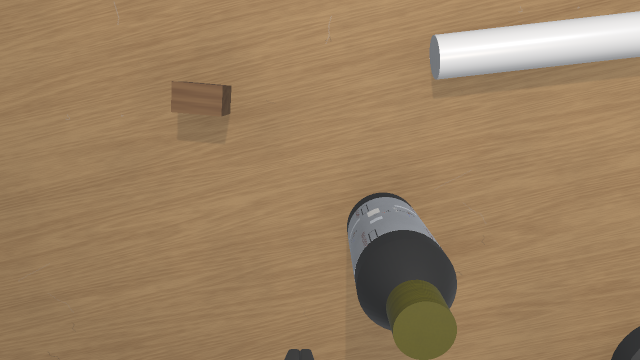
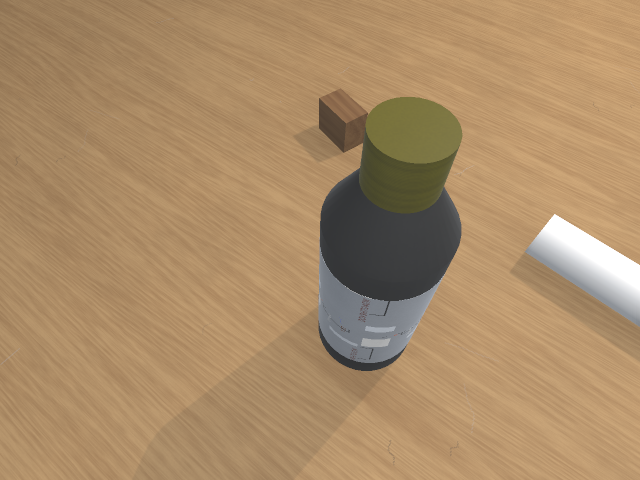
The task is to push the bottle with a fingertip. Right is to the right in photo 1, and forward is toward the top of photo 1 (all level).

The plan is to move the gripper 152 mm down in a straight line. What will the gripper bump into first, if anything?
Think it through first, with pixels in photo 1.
Path of the gripper's tip: [300, 357] to [310, 235]
Height above the table: 170 mm to 18 mm
After 94 mm, the body of the gripper hits the bottle at [408, 355].
Answer: The bottle
